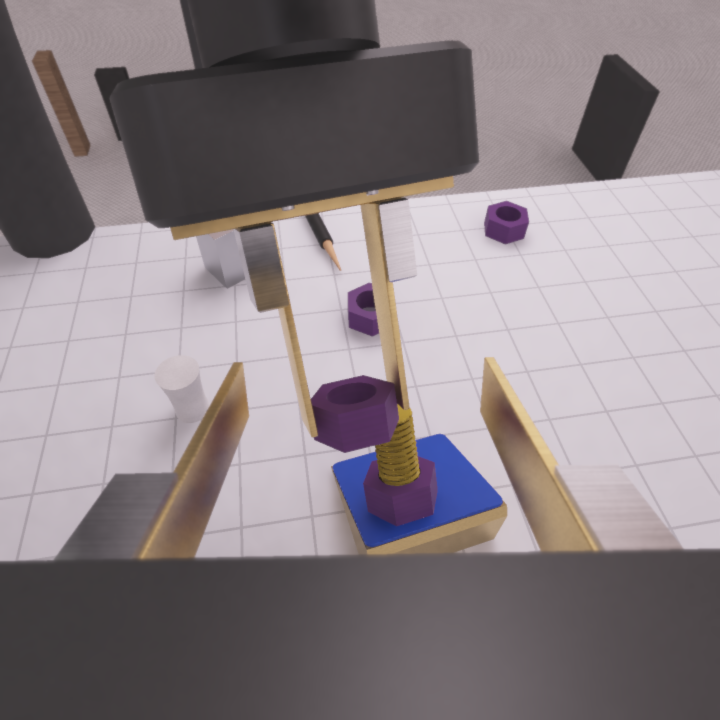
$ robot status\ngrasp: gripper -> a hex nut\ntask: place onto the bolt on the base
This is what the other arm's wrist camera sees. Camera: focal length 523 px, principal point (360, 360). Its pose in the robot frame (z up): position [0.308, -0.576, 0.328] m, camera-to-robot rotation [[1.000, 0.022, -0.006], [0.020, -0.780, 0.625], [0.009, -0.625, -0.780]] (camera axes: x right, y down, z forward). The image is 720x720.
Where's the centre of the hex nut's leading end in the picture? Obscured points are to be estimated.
(357, 429)
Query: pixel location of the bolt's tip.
(390, 411)
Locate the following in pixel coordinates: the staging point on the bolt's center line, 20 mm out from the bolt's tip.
(386, 379)
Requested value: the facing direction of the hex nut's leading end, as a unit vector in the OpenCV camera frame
[0.14, 0.93, 0.35]
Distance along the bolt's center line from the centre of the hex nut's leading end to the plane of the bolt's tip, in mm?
6.9 mm
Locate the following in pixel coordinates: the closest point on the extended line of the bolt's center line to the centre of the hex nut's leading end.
(389, 400)
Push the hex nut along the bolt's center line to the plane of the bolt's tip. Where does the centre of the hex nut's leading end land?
(359, 441)
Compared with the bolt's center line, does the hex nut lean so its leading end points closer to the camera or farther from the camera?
Closer
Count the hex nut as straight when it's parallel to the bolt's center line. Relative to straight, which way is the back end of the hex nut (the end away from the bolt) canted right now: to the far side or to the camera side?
Far side
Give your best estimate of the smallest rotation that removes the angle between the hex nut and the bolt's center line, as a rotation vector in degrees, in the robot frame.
[2, 0, 1]
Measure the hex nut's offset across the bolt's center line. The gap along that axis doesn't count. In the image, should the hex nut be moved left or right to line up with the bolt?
Right
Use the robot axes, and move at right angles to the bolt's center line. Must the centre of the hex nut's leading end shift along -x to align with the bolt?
No
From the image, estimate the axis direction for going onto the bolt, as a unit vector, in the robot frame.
[0.16, -0.48, -0.86]
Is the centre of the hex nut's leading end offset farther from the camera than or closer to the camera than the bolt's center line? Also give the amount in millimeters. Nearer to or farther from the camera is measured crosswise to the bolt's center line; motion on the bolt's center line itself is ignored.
Closer, 26.3 mm
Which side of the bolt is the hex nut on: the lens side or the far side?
the lens side
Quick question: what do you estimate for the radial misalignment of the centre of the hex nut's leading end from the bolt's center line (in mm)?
32.3 mm
